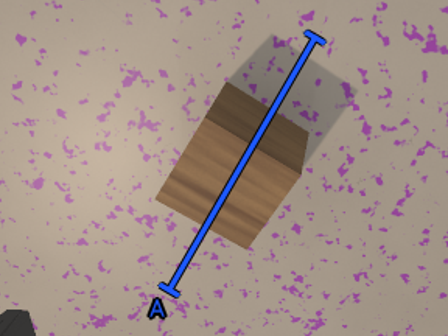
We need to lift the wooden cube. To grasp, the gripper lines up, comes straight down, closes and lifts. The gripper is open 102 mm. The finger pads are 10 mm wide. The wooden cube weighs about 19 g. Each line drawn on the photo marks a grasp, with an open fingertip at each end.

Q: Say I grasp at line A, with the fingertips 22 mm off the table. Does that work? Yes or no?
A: Yes
